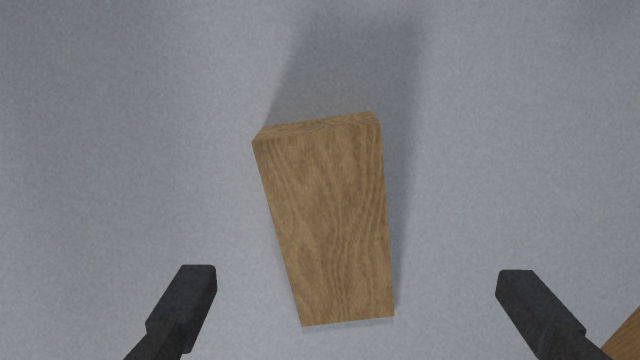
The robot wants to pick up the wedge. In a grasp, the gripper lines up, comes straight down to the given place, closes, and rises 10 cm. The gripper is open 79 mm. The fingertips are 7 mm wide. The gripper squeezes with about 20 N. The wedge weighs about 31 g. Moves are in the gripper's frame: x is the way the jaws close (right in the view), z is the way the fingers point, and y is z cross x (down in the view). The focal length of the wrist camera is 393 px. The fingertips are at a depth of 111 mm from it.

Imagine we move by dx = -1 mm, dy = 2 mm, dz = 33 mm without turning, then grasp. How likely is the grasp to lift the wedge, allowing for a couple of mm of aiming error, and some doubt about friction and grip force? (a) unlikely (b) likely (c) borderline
a

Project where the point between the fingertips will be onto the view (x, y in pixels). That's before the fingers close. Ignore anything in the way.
(346, 233)

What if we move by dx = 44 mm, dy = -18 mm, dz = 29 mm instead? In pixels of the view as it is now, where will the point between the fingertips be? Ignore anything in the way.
(483, 189)

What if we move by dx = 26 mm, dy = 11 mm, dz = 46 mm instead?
(410, 239)
